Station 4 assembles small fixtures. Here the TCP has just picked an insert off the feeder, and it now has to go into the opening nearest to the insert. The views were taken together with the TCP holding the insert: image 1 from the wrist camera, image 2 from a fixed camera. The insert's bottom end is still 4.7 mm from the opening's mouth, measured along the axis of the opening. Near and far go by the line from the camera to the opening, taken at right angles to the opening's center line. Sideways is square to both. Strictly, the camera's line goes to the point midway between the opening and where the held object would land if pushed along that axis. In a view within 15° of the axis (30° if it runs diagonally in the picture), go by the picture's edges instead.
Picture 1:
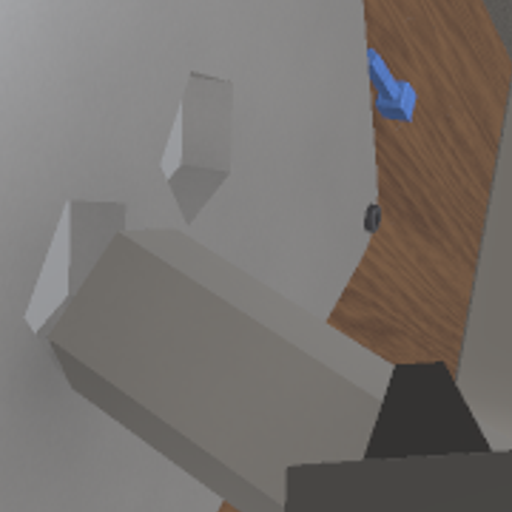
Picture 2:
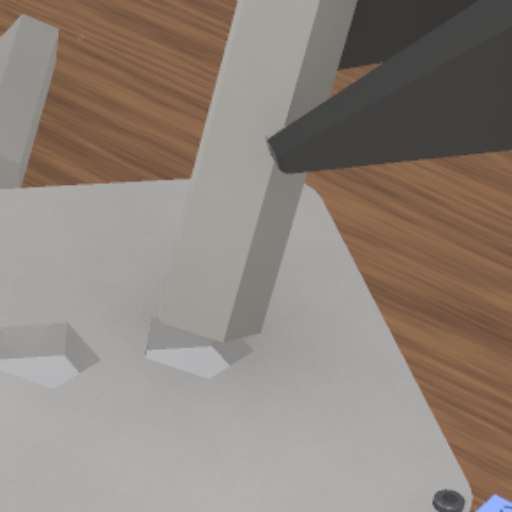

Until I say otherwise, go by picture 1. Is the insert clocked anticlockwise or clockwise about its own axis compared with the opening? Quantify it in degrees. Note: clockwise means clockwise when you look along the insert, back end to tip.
Anticlockwise, 2°

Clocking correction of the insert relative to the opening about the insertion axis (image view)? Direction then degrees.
CW 2 deg

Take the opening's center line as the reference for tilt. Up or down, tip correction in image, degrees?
Down 19°

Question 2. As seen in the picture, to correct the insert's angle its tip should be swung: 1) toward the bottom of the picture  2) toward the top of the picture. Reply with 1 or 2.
1
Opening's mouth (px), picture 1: [83, 280]
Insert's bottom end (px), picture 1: [113, 300]
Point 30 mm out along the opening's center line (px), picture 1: [327, 332]
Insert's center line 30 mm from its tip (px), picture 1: [335, 450]
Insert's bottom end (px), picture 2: [204, 320]
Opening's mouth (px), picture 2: [195, 343]
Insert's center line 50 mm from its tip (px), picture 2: [276, 60]
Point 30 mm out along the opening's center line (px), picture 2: [216, 210]
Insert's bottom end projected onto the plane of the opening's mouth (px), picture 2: [200, 340]
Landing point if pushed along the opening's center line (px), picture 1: [78, 292]
